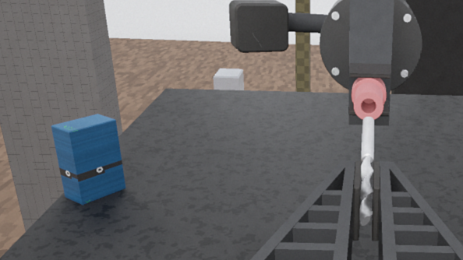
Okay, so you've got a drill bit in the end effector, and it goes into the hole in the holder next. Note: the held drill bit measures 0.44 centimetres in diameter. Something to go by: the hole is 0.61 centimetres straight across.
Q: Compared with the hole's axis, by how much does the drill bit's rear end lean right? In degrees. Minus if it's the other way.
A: -0.1

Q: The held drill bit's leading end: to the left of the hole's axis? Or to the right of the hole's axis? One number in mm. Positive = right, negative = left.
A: 0.1

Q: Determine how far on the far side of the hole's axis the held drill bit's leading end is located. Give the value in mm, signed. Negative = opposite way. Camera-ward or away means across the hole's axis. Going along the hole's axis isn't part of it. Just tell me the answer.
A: 1.8

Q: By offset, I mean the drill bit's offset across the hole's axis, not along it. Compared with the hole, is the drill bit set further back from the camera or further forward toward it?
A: Further back

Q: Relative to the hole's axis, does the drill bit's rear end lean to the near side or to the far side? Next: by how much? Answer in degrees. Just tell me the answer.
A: Far side, 12.1 deg

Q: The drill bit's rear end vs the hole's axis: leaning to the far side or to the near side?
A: Far side
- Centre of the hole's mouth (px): (368, 106)
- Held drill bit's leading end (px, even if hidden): (368, 121)
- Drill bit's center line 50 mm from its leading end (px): (366, 203)
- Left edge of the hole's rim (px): (361, 106)
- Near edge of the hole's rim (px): (368, 99)
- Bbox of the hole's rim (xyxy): [361, 99, 376, 113]
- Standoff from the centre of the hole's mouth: 13.2 mm
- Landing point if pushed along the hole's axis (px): (368, 110)
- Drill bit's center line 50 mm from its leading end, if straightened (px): (367, 173)
